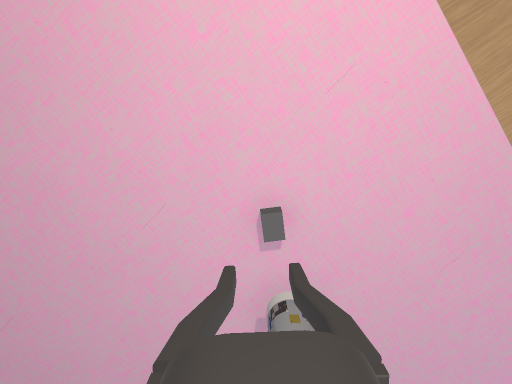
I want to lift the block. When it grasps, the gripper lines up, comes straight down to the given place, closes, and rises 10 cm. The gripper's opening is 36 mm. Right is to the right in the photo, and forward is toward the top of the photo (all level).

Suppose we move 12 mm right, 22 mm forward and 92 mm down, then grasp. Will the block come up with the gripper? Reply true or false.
false

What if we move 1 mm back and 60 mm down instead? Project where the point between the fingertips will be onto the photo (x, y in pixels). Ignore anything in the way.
(260, 241)

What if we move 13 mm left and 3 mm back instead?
(243, 278)
